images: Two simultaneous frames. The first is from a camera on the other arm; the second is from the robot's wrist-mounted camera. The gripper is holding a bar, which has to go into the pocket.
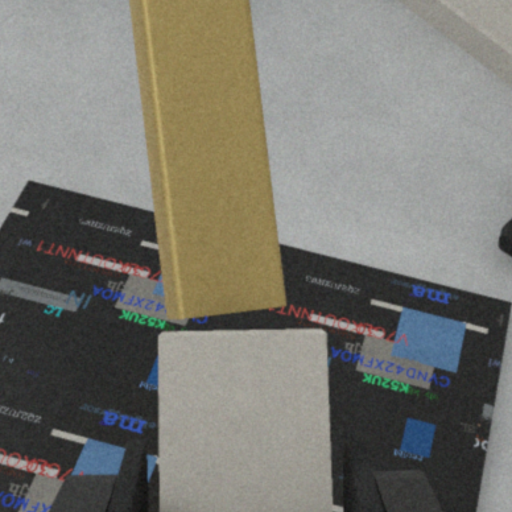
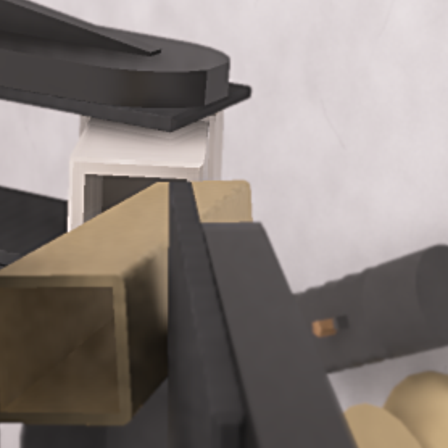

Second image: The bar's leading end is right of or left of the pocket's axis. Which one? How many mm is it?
7.0 mm right
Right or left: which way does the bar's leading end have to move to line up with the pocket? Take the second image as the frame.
Left
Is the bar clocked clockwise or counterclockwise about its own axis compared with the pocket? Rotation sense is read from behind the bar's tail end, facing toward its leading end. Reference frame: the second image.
Counterclockwise
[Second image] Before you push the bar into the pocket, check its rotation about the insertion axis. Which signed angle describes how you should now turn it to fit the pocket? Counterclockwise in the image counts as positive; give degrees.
-6°
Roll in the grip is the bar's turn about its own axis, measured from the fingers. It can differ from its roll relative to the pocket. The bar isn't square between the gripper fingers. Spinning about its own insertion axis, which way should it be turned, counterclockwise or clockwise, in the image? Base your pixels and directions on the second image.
clockwise
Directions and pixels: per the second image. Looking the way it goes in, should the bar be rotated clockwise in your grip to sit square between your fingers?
Yes
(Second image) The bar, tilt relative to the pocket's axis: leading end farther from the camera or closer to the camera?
Farther
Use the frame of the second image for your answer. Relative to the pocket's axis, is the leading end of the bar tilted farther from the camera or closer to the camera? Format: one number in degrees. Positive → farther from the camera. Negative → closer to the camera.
4
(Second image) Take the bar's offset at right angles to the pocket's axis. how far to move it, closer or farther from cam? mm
farther, 2.1 mm
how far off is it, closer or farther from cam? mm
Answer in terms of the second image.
closer, 2.1 mm
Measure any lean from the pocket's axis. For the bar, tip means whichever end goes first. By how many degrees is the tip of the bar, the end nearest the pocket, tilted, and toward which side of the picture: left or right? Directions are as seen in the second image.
11° to the right
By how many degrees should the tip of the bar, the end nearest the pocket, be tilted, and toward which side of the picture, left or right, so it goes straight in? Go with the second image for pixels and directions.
11° to the left
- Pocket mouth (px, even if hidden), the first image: (239, 340)
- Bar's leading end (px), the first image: (225, 312)
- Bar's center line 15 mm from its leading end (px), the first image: (205, 153)
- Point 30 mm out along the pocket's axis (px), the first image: (232, 16)
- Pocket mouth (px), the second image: (134, 226)
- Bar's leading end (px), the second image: (203, 231)
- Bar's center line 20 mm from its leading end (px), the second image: (156, 269)
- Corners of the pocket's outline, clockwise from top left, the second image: (84, 173), (187, 179), (183, 279), (81, 273)
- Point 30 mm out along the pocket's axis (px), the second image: (104, 327)
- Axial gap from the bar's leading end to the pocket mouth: 3.7 mm
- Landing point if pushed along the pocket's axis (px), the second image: (204, 221)
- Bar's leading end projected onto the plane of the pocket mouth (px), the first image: (225, 351)
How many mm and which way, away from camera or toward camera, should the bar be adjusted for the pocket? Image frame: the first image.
7.2 mm toward the camera.
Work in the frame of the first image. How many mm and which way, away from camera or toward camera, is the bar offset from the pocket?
7.2 mm away from the camera.
